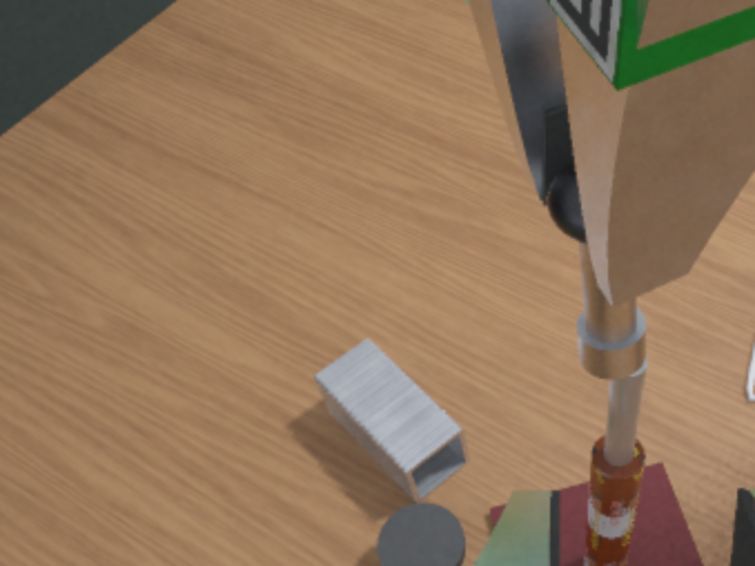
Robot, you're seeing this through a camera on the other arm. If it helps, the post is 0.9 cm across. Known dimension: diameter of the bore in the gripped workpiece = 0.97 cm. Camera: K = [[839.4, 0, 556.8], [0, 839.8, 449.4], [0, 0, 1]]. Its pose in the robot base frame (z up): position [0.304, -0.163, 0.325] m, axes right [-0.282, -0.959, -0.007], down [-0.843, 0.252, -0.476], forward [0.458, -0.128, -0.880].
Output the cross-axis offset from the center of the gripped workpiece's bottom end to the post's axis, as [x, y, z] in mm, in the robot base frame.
[-0.1, -4.8, 0.0]
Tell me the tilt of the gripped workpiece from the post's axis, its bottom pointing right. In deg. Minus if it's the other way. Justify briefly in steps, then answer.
Bottom at (612, 355)
10 mm back along its center line: (611, 326)
If it were straight, that would be at (614, 330)
The difference has a component of 3.8 px left
At about 4.25 px/mm, that's 3.8 / 4.25 = 0.9 mm
Its rear end leans asin(0.9 / 10) = 5° that way, so its bottom points right
So: 5
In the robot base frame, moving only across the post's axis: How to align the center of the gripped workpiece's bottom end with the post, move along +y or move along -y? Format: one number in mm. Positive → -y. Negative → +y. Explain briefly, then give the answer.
Move right ≈ 4.4 mm, along [-0.40, -0.92, 0.00]
Move to the far side ≈ 1.8 mm, along [0.92, -0.40, 0.00]
y: 4.4 × -0.92 + 1.8 × -0.4 = -4.8 mm
So: 4.8
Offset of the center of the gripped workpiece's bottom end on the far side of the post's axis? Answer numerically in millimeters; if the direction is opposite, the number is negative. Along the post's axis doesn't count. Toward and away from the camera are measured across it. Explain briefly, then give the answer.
Bottom at (612, 355), post at (629, 359)
Gap along the axis ≈ 3.6 mm
Pushed straight on, it lands at (611, 363)
Its miss has a component of 6.0 px to the near side
Scale that way ≈ 3.32 px/mm
Offset = 6.0 / 3.32 = 1.8 mm
So: -1.8
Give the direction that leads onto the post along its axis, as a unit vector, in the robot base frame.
[0.00, 0.00, -1.00]
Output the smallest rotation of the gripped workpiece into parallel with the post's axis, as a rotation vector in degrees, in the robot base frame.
[2, -9, 0]
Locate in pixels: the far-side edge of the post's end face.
(631, 347)
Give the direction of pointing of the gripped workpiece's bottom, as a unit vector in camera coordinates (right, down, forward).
[0.08, 0.59, 0.81]
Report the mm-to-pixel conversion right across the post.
4.0
